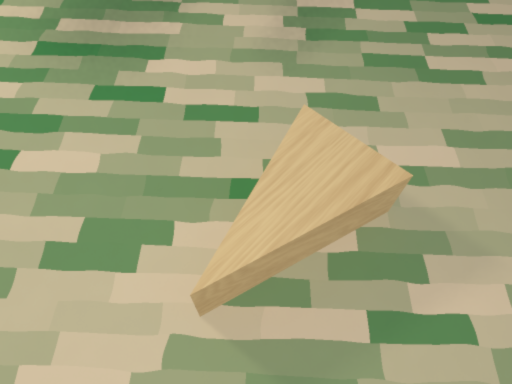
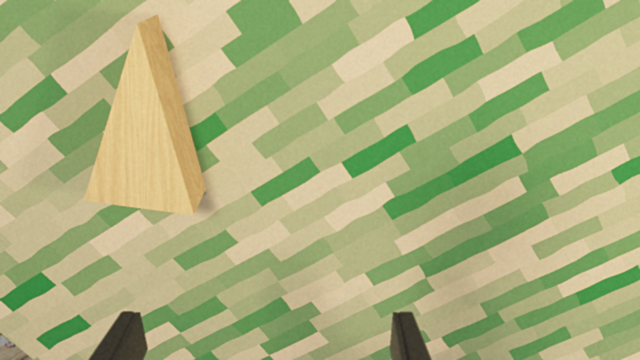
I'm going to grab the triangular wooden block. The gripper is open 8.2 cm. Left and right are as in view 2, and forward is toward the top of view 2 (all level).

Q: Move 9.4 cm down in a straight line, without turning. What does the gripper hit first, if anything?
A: Nothing
